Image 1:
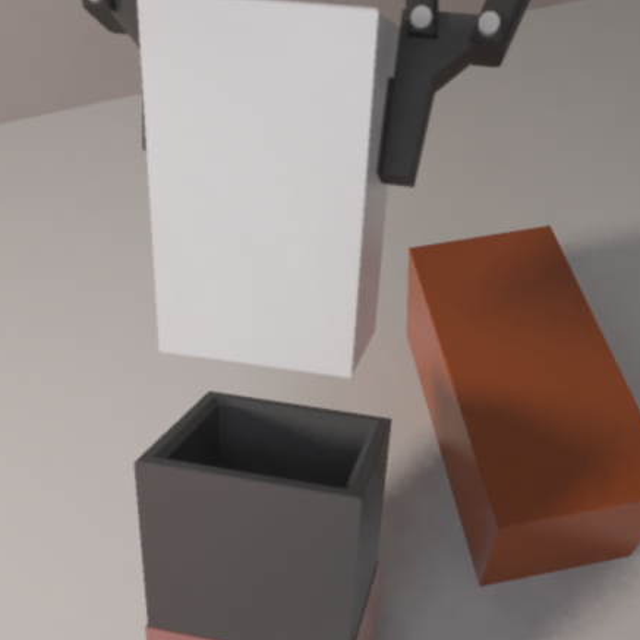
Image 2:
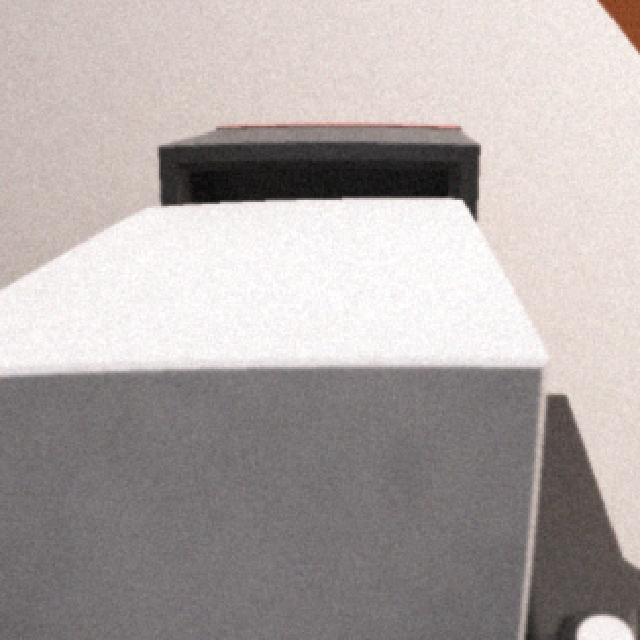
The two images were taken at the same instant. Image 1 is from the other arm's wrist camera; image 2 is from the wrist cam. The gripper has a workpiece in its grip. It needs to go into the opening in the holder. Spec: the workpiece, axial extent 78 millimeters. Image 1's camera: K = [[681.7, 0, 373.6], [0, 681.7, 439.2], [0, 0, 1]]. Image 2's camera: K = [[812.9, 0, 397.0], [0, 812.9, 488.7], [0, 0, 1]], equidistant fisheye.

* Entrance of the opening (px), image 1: (274, 437)
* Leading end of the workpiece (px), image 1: (275, 341)
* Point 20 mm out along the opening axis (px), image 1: (276, 373)
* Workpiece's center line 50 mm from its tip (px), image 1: (279, 144)
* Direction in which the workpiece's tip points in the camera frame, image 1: [-0.08, 0.89, 0.45]
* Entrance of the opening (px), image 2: (316, 270)
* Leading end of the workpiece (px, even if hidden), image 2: (305, 317)
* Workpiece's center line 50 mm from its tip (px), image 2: (257, 448)
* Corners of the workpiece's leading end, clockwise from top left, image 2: (152, 210), (457, 202), (452, 423), (173, 424)
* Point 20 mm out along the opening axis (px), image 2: (306, 295)
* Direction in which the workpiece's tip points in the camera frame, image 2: [0.00, -0.47, 0.88]
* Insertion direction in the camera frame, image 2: [0.00, -0.47, 0.88]
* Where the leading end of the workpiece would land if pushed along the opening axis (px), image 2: (321, 277)
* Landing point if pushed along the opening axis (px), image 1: (273, 434)

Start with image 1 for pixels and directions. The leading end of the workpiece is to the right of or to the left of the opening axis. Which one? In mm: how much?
Left, 0.4 mm

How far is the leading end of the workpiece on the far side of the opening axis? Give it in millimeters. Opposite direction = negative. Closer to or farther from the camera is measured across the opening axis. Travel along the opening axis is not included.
1.6

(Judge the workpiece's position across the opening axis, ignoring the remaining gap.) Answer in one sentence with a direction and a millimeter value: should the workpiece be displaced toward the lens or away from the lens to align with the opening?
It should be displaced 1.6 mm toward the lens.

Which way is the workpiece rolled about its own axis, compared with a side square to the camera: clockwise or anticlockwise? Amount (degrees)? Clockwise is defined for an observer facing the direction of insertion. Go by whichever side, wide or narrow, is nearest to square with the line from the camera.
Clockwise, 16 degrees
